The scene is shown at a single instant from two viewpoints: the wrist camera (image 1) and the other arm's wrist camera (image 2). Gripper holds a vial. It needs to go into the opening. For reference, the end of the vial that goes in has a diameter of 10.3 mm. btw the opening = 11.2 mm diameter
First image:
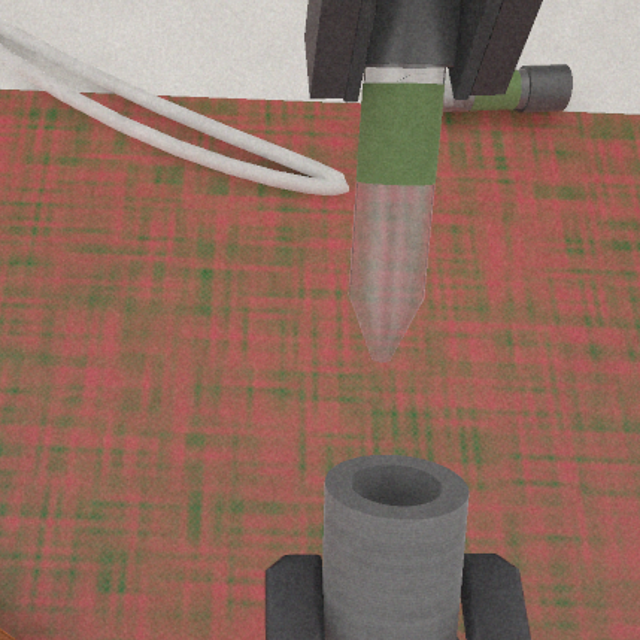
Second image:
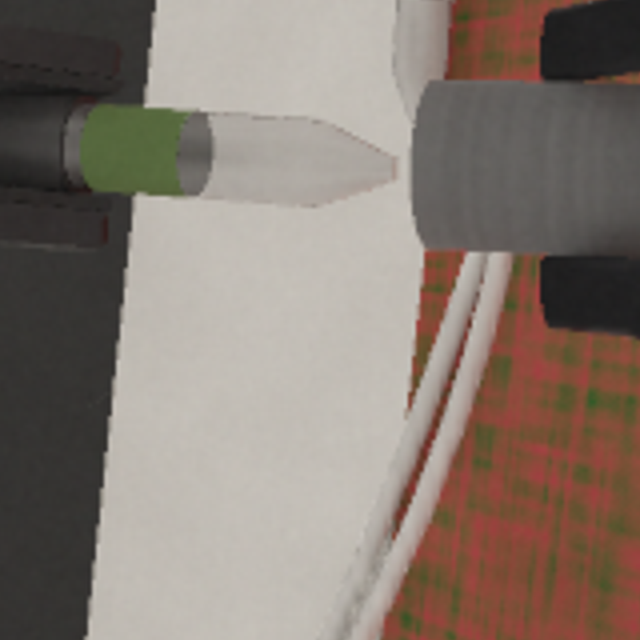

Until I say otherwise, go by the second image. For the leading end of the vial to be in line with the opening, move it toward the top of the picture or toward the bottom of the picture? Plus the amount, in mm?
up, 0.7 mm
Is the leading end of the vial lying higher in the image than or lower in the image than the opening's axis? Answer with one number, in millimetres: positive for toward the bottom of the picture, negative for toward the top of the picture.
0.7
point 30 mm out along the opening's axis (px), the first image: [408, 244]
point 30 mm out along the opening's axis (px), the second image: [163, 155]
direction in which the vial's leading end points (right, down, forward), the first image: [-0.02, 0.96, 0.29]
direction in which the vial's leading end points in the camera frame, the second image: [0.95, 0.08, -0.31]
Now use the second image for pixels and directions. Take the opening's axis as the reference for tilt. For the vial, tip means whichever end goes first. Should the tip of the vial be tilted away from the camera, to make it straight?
Yes
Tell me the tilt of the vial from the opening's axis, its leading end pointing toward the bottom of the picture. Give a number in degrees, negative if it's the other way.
2
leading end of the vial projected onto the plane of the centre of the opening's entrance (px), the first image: [377, 423]
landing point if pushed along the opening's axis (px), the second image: [479, 172]
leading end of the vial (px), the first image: [380, 359]
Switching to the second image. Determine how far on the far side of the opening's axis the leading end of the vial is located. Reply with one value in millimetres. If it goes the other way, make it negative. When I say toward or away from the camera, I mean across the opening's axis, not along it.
19.3
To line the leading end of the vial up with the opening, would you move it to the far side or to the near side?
near side
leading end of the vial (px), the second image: [395, 169]
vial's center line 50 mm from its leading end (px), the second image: [6, 140]
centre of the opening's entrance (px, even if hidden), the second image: [433, 164]
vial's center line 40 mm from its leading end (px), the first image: [405, 61]
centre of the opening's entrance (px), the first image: [395, 484]
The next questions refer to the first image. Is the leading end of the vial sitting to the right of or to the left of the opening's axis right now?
left
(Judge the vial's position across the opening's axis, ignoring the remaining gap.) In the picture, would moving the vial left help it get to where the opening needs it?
No
